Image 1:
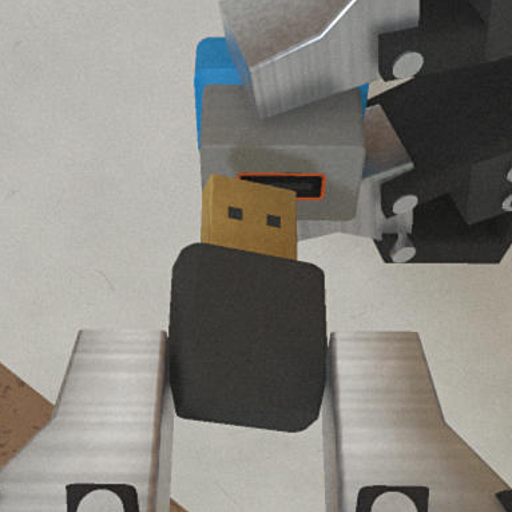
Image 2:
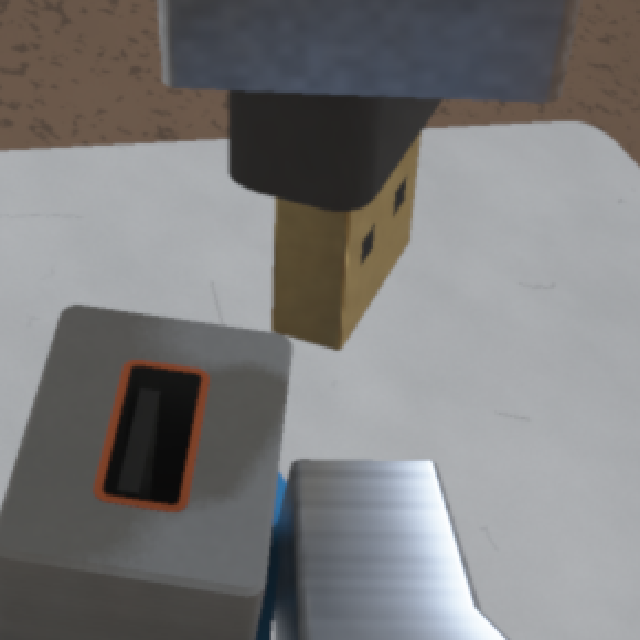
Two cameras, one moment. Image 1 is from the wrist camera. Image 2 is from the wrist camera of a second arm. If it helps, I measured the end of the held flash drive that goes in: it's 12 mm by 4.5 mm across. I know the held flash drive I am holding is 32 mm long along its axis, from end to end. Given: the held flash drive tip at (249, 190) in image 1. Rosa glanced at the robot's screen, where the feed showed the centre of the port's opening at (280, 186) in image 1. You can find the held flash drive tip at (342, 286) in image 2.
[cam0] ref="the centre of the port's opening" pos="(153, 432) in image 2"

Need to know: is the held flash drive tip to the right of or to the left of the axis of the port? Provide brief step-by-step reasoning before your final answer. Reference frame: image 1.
Tip at (249, 190), port at (280, 186)
Gap along the axis ≈ 10.2 mm
Pushed straight in, it lands at (250, 136)
Its miss has a component of 30.8 px to the left
Scale that way ≈ 6.83 px/mm
Offset = 30.8 / 6.83 = 4.5 mm
Answer: left

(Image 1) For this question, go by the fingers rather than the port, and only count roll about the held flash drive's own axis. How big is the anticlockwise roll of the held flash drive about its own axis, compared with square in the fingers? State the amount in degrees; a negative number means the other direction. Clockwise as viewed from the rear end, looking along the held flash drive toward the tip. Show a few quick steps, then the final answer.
Across its tip, its midline runs from (206, 181) to (290, 199)
Square in the fingers, that would run from (204, 190) to (293, 191)
So it's rolled about 19° clockwise
Answer: -19

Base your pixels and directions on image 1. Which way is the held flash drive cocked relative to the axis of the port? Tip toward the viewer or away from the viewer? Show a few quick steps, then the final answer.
If it were straight, the held flash drive would be seen about 48° from end-on
It's seen about 54° from end-on
Its rear end leans 54 - 48 = 6° away from the viewer, so its tip points toward the viewer
Answer: toward

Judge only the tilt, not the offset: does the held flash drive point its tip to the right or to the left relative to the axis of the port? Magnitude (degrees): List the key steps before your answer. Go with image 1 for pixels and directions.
Tip at (249, 190)
30 mm back along its center line: (247, 399)
If it were straight, that would be at (246, 388)
The difference has a component of 1.1 px to the right
At about 8.59 px/mm, that's 1.1 / 8.59 = 0.1 mm
Its rear end leans asin(0.1 / 30) = 0° that way
Answer: 0 degrees

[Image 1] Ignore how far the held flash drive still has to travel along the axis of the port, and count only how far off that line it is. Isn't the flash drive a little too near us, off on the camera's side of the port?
Yes

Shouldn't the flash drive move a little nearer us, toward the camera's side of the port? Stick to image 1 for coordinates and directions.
No

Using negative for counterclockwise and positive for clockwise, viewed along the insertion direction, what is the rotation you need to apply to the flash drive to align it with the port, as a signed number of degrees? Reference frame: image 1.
-19°

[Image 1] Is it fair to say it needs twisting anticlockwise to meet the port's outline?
Yes
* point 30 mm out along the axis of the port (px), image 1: (282, 358)
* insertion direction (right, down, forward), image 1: [0.01, -0.82, 0.57]
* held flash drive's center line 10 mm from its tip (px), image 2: (352, 148)
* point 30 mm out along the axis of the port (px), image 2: (193, 9)
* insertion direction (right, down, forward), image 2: [-0.05, 0.72, 0.69]
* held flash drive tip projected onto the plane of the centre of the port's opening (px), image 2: (318, 406)

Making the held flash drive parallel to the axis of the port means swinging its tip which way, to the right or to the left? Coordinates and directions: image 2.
left
